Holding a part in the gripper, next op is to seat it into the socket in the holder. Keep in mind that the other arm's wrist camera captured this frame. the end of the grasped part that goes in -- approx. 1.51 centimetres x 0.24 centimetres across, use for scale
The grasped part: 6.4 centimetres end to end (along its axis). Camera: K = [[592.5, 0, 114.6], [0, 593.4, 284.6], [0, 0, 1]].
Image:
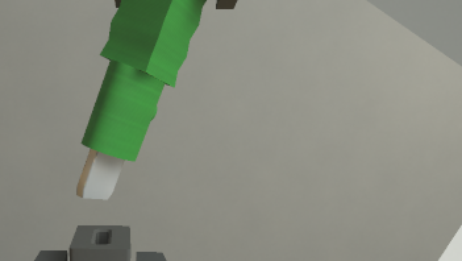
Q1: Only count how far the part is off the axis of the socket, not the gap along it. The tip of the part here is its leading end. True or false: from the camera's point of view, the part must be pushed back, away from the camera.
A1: False

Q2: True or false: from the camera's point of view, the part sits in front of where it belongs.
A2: False

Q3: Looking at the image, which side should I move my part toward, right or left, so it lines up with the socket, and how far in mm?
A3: Right, 2 mm

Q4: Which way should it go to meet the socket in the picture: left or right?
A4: Right

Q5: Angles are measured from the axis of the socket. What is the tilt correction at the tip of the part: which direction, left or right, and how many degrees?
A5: Right, 20°

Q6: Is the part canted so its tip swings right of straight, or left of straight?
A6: Left
